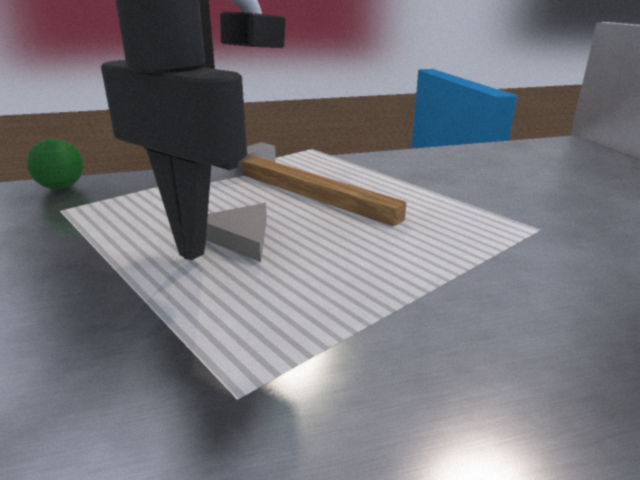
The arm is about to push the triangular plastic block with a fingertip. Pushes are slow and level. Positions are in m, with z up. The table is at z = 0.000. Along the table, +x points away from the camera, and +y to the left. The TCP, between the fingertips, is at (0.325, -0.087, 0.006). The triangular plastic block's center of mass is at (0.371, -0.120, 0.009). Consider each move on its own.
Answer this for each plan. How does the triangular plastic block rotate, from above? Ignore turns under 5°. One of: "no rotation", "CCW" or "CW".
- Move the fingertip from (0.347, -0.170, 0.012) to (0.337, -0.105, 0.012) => CW
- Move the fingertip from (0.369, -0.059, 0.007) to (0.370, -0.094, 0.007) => CW
